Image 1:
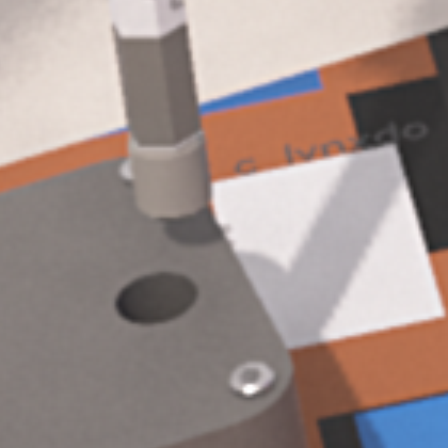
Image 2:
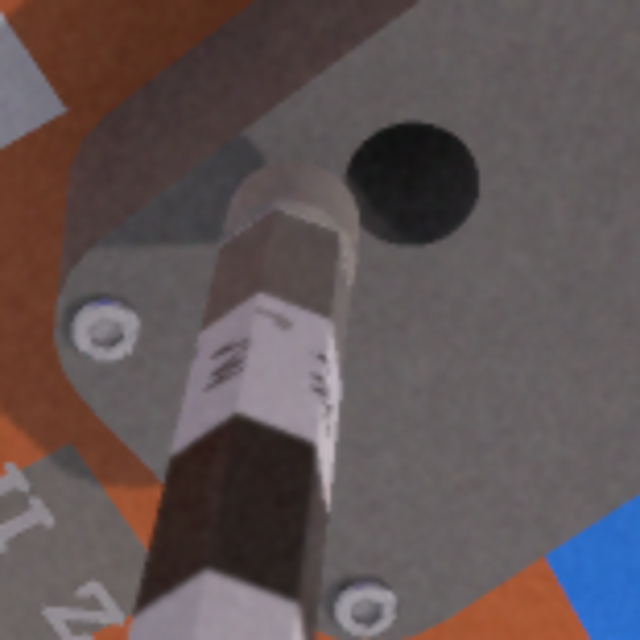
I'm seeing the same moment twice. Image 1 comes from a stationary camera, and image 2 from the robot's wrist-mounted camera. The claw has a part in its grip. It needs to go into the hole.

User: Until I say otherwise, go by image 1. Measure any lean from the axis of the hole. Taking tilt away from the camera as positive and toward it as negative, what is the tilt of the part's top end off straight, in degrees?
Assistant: +6°
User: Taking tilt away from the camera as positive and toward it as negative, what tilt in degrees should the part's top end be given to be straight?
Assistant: -6°
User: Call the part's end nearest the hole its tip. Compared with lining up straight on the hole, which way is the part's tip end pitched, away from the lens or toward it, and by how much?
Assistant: Toward the lens, 6°
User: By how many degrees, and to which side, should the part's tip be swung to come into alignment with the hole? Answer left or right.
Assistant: 3 degrees, right
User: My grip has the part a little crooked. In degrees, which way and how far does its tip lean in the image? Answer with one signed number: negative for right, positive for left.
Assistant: 3°
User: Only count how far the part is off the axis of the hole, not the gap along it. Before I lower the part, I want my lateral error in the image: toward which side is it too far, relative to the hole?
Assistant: The right.
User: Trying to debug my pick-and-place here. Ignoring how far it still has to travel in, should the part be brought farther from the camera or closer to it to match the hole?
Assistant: Closer
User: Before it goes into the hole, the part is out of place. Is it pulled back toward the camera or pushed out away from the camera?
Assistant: Pushed out
